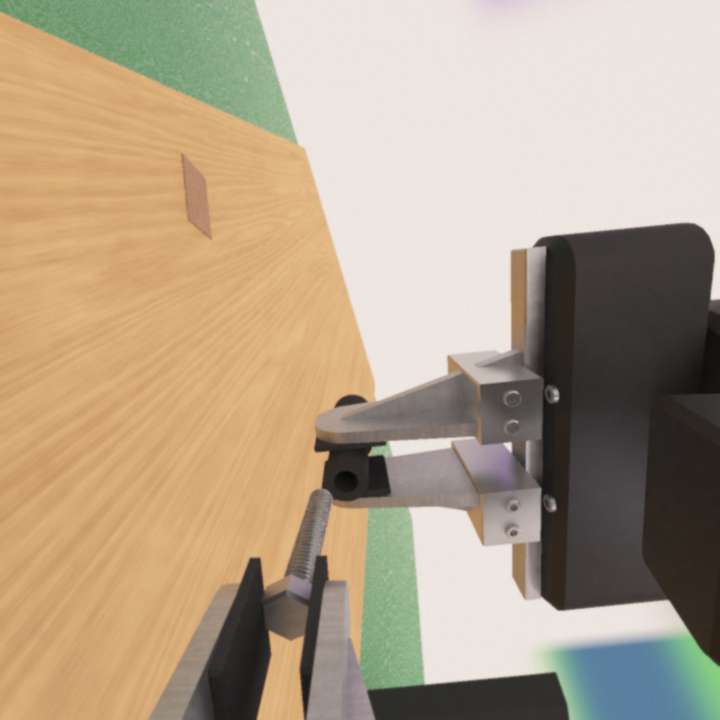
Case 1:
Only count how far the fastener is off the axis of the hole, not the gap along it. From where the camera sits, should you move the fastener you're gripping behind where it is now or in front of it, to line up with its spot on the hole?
In front
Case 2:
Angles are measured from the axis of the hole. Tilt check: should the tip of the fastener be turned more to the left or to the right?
left
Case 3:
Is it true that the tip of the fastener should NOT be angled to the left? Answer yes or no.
no
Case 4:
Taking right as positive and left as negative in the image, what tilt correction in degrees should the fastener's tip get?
-2.7°
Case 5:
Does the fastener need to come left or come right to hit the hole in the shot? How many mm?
Right, 6 mm
